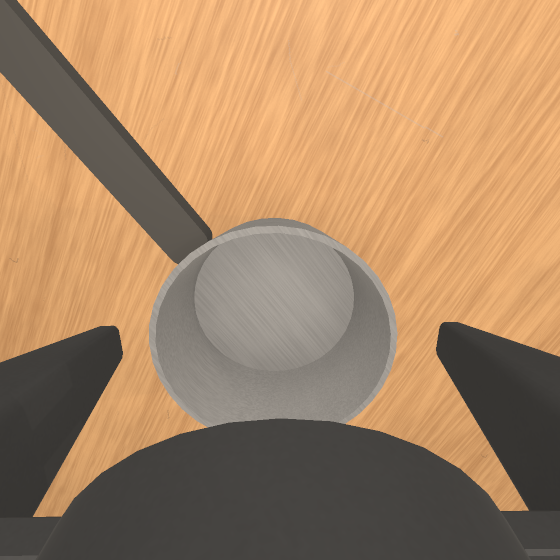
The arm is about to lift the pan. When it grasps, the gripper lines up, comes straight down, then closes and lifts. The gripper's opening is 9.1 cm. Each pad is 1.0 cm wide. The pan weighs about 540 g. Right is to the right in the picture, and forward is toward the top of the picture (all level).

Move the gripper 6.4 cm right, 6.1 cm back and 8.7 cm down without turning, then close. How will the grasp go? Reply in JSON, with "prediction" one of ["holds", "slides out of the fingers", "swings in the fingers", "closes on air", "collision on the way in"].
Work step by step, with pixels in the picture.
Open fingertips: [311, 357] and [470, 355]
Their height above the table: 5.5 cm
Way in: clear.
The fingers overlap it by 0.8 cm from their tips.
Width at the pads: 0.4 cm
Once gripped, the pads press on it about 10° from head-on.
Weight: about 540 g
Center of mass: [264, 305], 7.2 cm horizontally from the middle of where it's gripped
That's more twist than the pads can resist.
Answer: {"prediction": "swings in the fingers"}
